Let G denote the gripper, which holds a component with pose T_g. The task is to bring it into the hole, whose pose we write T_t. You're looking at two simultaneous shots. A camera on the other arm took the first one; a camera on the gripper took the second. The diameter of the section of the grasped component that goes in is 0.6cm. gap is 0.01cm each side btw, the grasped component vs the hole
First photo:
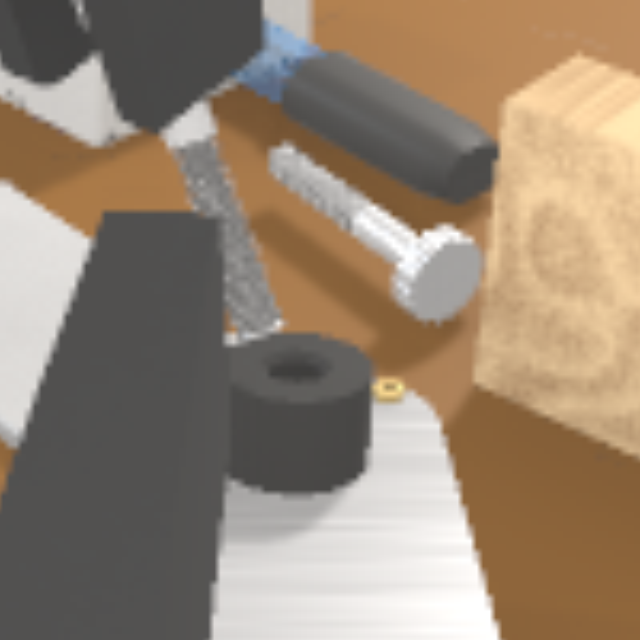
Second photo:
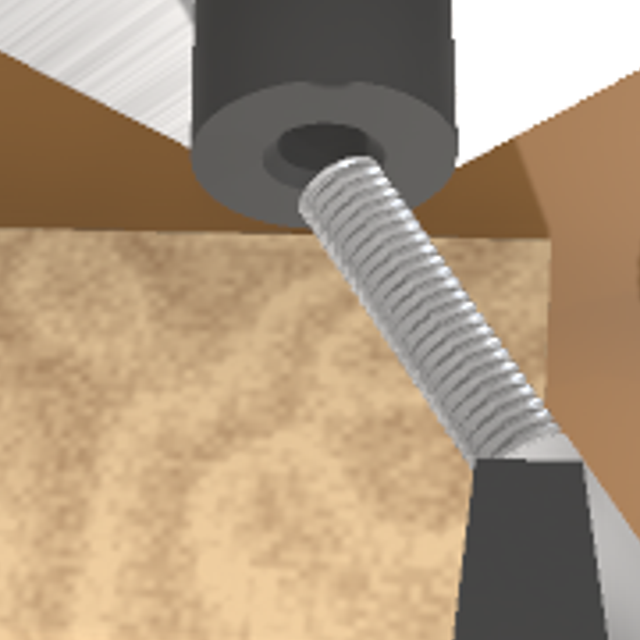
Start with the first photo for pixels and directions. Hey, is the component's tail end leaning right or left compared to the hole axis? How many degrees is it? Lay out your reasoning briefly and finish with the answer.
Tip at [261, 333]
20 mm back along its center line: [201, 165]
If it were straight, that would be at [268, 168]
The difference has a component of 68.1 px left
At about 9.07 px/mm, that's 68.1 / 9.07 = 7.5 mm
Its tail end leans asin(7.5 / 20) = 22° that way, so its tip points right
=> 22 degrees left

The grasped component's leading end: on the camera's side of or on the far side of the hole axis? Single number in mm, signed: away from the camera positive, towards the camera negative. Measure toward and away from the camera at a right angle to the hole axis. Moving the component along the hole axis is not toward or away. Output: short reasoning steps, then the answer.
The first photo: tip at [261, 333], hole at [296, 365]
The second photo: tip at [337, 185], hole at [323, 158]
Let g be the gap along the axis, d the offset away from the first photo's camera, and s the offset to the right in the first photo
s ≈ -4.1 mm
In the first photo it looks 3.5 mm out along the axis: 0.89 g + 0.45 d = 3.5
In the second photo it looks 0.9 mm across the axis (right is positive): 0.64 d - 0.77 s = 0.9
Solving: g = 5.7 mm, d = -3.5 mm
=> -3.5

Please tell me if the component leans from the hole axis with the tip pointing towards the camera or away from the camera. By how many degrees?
19 degrees towards
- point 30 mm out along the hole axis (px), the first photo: [307, 121]
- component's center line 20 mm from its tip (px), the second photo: [500, 426]
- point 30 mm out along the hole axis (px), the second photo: [327, 566]
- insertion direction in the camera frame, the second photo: [0.05, -0.89, 0.45]
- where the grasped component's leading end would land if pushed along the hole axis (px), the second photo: [336, 112]
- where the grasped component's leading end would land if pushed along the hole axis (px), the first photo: [259, 378]
